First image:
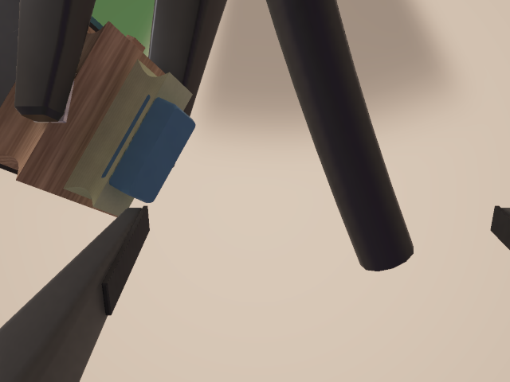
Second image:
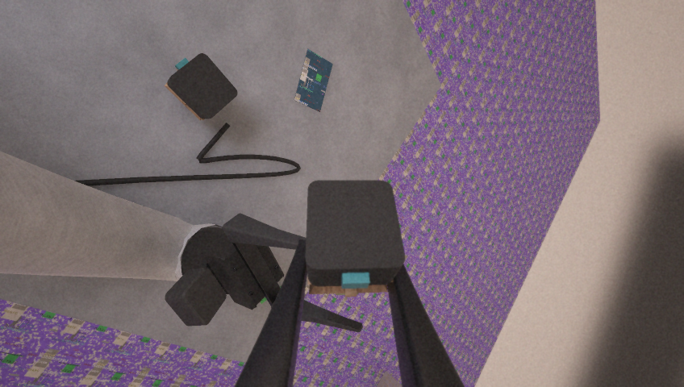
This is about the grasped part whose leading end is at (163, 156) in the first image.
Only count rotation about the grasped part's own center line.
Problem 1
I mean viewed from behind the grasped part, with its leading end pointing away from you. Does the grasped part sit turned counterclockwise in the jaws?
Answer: yes

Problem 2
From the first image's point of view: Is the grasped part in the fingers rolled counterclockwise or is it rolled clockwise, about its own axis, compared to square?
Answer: clockwise

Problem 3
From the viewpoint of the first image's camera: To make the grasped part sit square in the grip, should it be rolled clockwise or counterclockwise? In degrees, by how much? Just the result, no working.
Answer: 4 deg counterclockwise

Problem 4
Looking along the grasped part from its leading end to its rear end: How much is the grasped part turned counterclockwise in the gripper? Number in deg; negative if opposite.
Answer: -4
